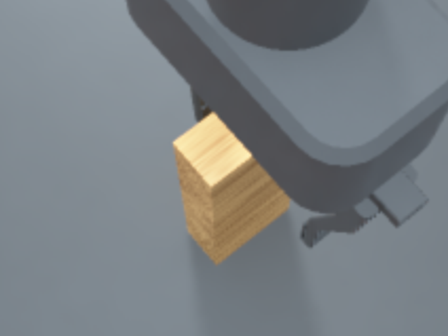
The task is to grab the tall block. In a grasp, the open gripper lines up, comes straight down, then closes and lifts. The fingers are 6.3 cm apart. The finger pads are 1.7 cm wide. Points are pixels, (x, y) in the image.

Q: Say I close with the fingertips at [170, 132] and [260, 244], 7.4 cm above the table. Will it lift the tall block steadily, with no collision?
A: Yes.
